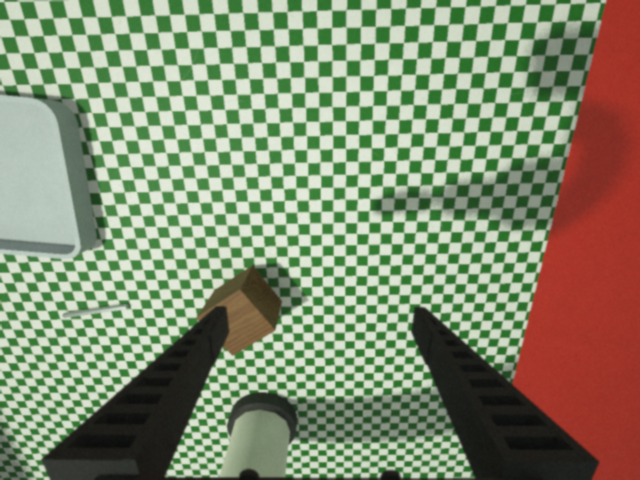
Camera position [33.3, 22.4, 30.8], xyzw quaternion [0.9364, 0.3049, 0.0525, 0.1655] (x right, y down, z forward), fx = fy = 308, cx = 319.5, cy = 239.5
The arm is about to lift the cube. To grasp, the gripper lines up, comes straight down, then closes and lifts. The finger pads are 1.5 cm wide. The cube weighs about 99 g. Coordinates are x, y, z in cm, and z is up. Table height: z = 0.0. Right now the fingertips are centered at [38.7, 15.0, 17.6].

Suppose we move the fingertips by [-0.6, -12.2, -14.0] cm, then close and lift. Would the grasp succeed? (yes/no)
yes

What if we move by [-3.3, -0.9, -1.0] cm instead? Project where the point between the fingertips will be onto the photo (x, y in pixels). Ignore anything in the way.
[258, 288]

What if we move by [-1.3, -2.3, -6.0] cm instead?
[285, 282]

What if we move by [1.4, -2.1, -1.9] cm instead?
[319, 336]

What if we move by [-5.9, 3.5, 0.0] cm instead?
[258, 196]

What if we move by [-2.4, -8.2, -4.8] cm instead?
[225, 342]

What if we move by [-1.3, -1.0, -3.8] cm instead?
[294, 284]

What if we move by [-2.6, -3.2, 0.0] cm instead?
[242, 337]

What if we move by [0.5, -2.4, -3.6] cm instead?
[304, 315]
